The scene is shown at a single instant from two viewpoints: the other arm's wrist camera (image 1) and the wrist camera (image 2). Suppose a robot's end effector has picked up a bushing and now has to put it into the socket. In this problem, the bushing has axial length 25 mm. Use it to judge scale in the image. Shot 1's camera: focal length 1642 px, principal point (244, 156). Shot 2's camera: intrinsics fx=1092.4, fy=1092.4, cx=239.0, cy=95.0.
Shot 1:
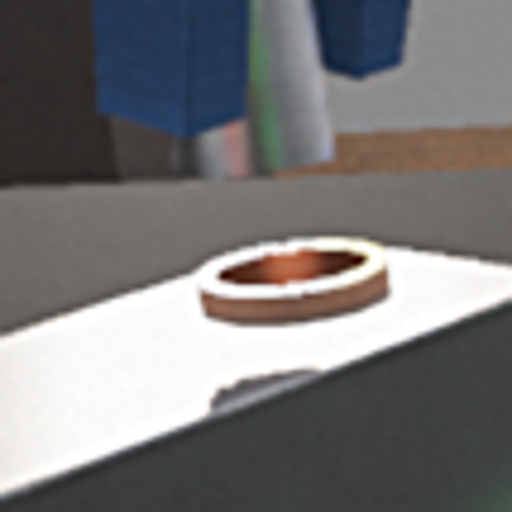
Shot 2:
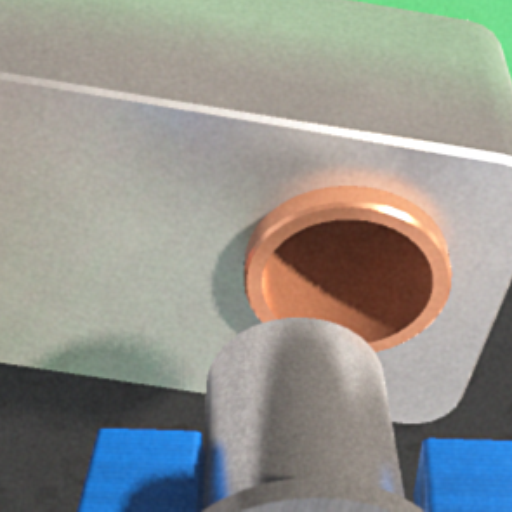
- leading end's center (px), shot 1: (255, 166)
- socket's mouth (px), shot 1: (291, 266)
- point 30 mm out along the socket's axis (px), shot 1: (260, 19)
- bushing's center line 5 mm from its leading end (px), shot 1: (249, 124)
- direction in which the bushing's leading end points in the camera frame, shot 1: [0.15, 0.99, 0.09]
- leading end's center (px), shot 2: (295, 385)
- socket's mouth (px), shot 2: (347, 284)
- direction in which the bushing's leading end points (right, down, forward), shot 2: [-0.01, -0.49, 0.87]
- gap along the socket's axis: 13.7 mm
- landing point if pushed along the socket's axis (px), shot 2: (295, 292)
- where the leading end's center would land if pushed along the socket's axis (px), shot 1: (270, 280)
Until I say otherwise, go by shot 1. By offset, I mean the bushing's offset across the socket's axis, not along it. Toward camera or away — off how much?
5.3 mm toward the camera.
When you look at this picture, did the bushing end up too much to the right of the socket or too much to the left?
left
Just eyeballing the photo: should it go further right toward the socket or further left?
It should go further right.
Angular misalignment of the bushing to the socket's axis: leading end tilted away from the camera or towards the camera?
towards
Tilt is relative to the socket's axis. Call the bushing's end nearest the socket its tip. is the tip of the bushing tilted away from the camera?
no
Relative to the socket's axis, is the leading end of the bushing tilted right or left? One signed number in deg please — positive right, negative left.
1
